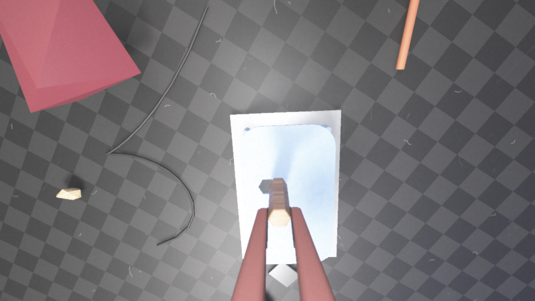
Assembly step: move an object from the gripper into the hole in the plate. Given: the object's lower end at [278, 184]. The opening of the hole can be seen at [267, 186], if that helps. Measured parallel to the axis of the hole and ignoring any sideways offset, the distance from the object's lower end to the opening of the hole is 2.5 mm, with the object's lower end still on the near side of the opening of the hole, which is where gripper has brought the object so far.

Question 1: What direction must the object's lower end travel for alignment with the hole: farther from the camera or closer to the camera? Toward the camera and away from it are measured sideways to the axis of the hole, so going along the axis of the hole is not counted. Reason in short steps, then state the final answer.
Leading end at [278, 184], hole at [267, 186]
Gap along the axis ≈ 2.5 mm
Pushed straight in, it lands at [278, 183]
Its miss has a component of 3.5 px closer to the camera
Scale that way ≈ 1.16 px/mm
Offset = 3.5 / 1.16 = 3.0 mm
Final answer: farther
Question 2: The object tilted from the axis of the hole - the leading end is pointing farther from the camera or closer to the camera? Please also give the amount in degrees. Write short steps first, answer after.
Leading end at [278, 184]
30 mm back along its center line: [278, 203]
If it were straight, that would be at [278, 202]
The difference has a component of 0.0 px farther from the camera
At about 1.37 px/mm, that's 0.0 / 1.37 = 0.0 mm
Its back end leans asin(0.0 / 30) = 0° that way
Final answer: 0 degrees
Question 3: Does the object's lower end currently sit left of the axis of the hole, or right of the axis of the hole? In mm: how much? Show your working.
Leading end at [278, 184], hole at [267, 186]
Gap along the axis ≈ 2.5 mm
Pushed straight in, it lands at [278, 183]
Its miss has a component of 10.7 px right
Scale that way ≈ 1.26 px/mm
Offset = 10.7 / 1.26 = 8.5 mm
Final answer: right, 8.5 mm
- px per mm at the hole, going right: 1.3
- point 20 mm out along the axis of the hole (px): [266, 198]
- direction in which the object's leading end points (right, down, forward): [0.03, -0.26, 0.96]
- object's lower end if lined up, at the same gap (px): [267, 188]
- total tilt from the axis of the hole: 0 degrees
